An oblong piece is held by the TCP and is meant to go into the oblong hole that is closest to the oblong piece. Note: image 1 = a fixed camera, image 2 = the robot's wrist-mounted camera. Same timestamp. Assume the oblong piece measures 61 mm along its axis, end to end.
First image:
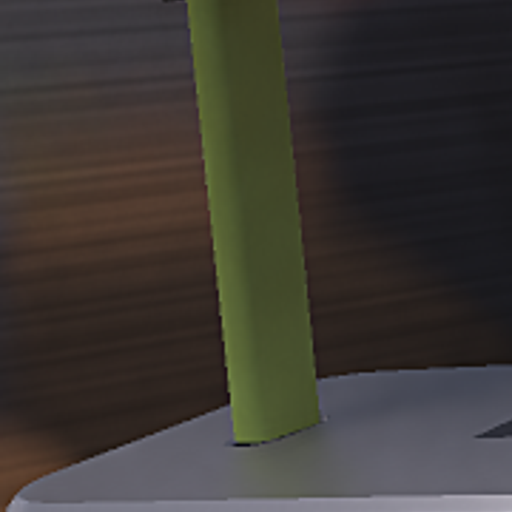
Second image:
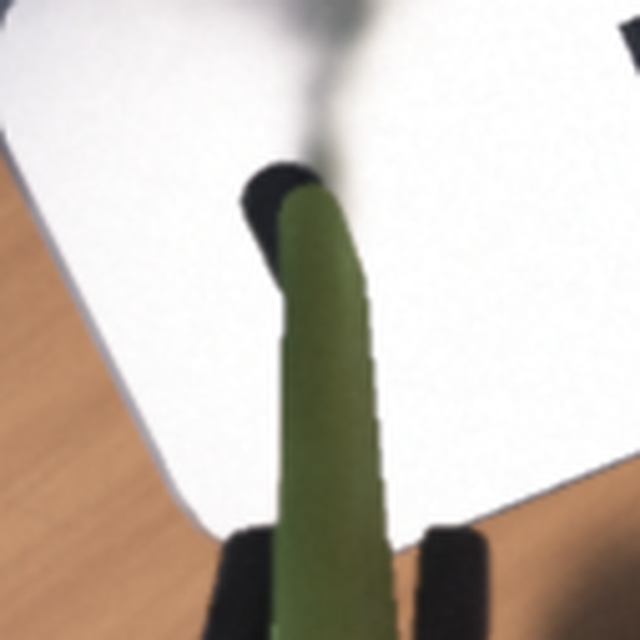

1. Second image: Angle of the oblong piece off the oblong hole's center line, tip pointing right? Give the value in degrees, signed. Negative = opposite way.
-3
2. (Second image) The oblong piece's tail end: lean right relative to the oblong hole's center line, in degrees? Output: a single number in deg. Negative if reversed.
3
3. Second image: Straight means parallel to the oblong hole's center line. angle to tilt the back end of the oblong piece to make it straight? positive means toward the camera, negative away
-3°
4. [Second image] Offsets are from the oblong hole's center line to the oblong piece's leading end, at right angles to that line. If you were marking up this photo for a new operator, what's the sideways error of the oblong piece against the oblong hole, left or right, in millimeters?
Right, 1.7 mm
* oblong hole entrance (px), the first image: (276,430)
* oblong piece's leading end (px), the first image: (278,429)
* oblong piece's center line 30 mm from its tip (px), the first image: (240,71)
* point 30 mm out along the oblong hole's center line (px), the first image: (211,77)
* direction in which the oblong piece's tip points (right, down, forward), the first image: [0.07, 0.98, 0.19]
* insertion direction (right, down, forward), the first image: [0.14, 0.98, 0.17]
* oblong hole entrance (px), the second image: (299,237)
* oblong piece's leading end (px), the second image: (325,249)
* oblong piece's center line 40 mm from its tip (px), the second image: (336,557)
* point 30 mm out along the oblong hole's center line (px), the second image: (260,474)
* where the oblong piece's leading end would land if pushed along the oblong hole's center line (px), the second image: (325,247)
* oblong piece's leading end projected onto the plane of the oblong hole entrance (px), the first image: (278,434)
